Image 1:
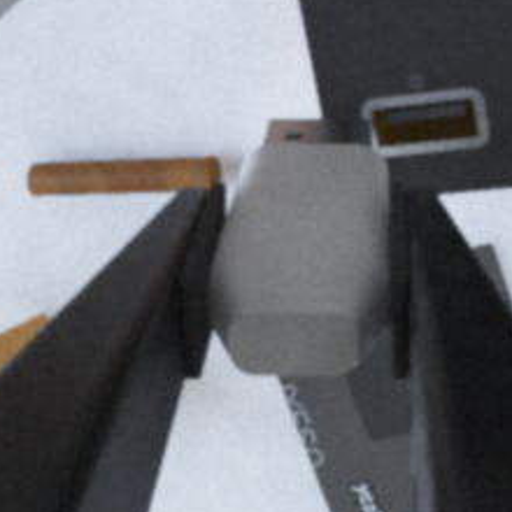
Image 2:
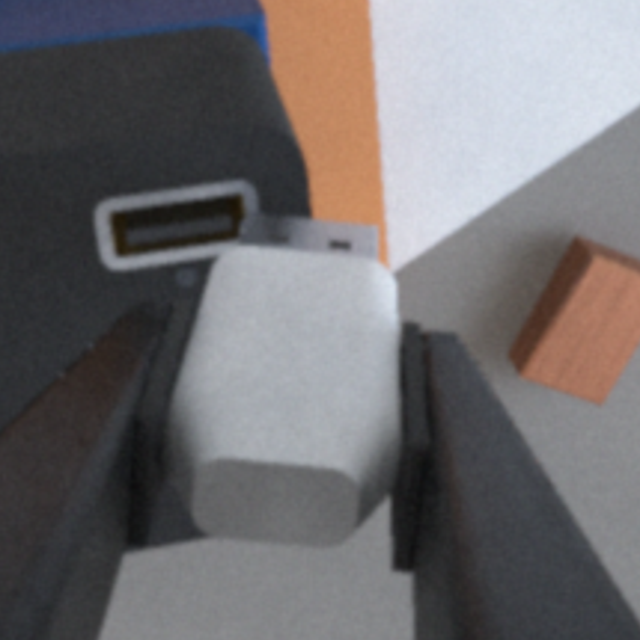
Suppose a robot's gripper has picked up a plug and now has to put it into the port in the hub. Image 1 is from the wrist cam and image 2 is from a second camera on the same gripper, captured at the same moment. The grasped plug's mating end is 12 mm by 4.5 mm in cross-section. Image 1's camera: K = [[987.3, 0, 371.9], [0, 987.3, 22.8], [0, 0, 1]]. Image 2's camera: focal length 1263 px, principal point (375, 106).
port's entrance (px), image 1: (424, 123)
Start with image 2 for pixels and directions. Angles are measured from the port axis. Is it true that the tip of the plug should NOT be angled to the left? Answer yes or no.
no
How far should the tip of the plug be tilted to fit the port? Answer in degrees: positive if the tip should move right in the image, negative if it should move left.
-10.5°
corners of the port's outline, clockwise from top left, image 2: (107, 211), (243, 191), (248, 238), (114, 258)
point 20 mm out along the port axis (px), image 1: (393, 187)
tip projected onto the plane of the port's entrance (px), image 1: (330, 123)
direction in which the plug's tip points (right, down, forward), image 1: [0.00, -0.28, 0.96]
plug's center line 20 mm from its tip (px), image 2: (296, 341)
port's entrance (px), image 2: (179, 225)
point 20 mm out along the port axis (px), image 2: (193, 335)
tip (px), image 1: (321, 135)
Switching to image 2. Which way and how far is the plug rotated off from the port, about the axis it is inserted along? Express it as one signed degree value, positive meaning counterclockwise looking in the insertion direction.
-10.9°
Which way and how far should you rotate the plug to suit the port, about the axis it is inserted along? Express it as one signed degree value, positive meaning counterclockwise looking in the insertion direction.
+10.9°
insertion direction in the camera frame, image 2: [-0.20, -0.34, 0.92]
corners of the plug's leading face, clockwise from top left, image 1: (268, 117), (372, 117), (372, 153), (269, 153)
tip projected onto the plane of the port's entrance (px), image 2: (302, 219)
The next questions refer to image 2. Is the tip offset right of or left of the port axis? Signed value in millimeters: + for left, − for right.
-11
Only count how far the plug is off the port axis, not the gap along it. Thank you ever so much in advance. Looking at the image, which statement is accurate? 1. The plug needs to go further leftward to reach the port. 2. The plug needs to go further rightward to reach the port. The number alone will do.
1
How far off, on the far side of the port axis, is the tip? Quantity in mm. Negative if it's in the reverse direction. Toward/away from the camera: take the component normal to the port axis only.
+2
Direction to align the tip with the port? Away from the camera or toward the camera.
toward
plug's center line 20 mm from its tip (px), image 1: (310, 215)
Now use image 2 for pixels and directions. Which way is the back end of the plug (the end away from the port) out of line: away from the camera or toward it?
Toward it
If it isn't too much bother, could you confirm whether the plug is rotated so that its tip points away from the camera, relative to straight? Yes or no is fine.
Yes
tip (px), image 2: (309, 241)
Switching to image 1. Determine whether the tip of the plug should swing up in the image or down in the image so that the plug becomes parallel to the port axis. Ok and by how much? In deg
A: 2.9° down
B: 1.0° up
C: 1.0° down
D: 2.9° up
A
